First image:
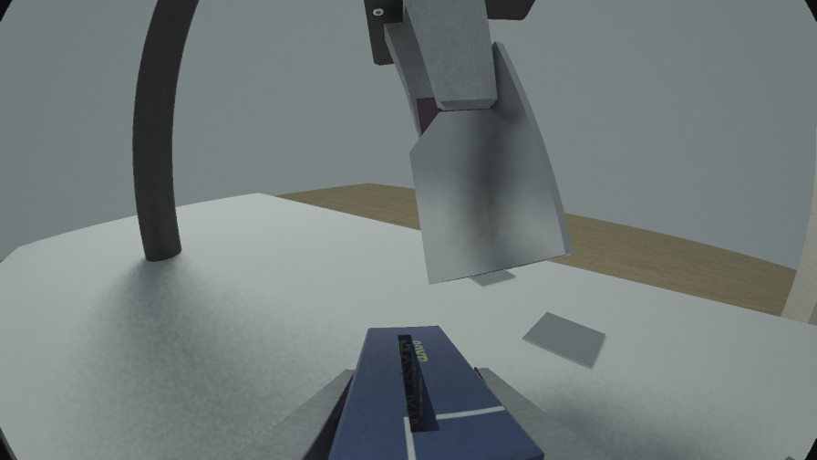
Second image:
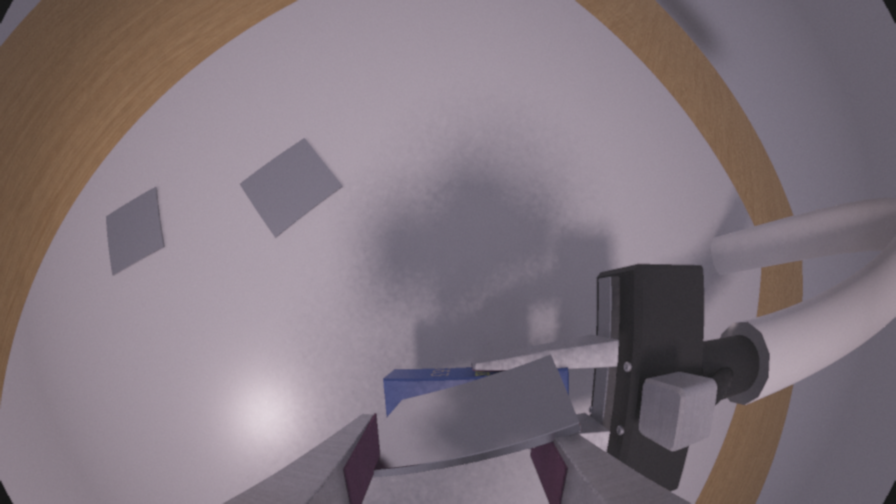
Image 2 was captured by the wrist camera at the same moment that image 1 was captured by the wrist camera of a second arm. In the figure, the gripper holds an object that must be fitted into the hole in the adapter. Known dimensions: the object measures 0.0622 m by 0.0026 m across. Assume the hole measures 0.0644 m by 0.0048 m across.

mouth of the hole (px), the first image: (410, 364)
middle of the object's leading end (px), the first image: (479, 275)
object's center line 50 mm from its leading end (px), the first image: (447, 117)
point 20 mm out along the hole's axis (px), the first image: (409, 291)
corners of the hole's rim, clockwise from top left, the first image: (398, 334), (410, 334), (440, 429), (410, 431)
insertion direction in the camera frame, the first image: [0.02, 0.99, -0.11]
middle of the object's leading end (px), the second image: (474, 383)
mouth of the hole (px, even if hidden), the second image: (480, 409)
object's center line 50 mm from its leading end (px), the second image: (449, 455)
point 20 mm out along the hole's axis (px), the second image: (481, 425)
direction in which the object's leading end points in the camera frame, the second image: [0.20, 0.04, 0.98]
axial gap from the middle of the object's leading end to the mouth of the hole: 23 mm
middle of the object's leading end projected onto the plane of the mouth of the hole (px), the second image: (474, 370)
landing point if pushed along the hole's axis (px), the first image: (479, 356)

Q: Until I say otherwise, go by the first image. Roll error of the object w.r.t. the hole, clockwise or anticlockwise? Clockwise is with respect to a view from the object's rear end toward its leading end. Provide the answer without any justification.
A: anticlockwise

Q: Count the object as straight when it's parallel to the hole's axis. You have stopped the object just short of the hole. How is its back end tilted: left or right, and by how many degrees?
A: Left, 7.1°

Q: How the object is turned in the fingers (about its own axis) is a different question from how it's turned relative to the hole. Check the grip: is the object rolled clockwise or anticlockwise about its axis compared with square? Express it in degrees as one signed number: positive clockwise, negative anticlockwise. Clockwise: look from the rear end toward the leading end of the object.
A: -20.7

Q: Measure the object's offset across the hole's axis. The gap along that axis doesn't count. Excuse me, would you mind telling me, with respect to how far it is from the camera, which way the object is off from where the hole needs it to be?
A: Too far from the camera

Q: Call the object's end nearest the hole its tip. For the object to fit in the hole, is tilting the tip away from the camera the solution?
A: Yes

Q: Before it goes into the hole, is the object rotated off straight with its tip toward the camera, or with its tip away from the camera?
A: It's rotated with its tip toward the camera.

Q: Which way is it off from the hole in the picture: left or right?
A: Right

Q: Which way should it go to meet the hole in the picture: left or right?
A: Left
